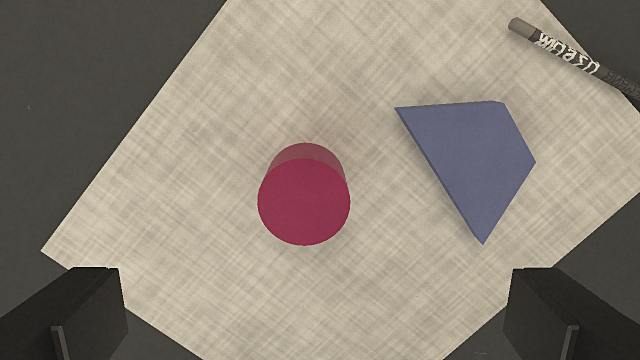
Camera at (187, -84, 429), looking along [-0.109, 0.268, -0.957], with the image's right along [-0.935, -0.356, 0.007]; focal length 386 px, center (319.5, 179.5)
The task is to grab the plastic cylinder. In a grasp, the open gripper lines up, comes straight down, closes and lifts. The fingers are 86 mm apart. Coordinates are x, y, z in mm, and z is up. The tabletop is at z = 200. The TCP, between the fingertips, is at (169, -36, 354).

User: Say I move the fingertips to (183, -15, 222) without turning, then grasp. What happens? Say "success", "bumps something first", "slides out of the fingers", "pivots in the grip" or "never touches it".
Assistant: success

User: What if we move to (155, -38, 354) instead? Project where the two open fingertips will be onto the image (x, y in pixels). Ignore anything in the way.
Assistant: (188, 310) and (565, 310)

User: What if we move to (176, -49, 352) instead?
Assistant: (113, 239) and (504, 240)

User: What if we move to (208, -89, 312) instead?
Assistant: (100, 15) and (406, 17)
